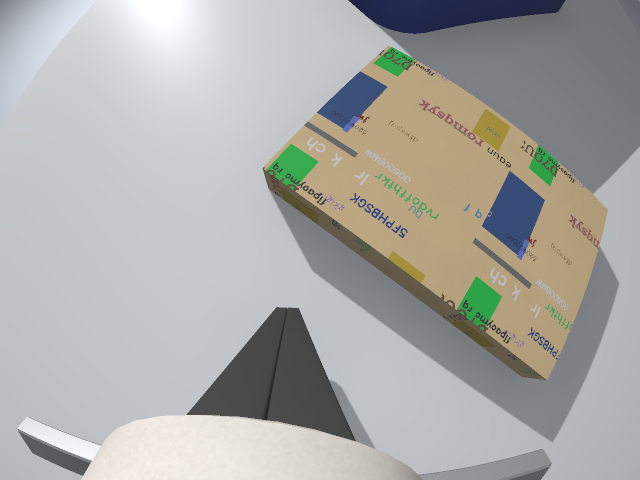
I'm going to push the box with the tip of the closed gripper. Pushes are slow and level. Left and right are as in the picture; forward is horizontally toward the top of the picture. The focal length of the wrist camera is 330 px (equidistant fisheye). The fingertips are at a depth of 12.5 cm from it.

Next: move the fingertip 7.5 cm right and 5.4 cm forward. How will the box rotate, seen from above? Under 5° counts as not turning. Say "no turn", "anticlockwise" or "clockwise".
no turn

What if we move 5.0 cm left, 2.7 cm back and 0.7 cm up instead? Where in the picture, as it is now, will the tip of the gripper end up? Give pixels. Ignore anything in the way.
(160, 384)

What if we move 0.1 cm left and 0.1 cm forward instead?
(286, 321)

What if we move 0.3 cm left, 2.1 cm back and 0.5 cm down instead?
(280, 374)

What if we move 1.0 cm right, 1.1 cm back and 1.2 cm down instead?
(312, 350)

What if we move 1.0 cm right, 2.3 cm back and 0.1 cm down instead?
(314, 381)
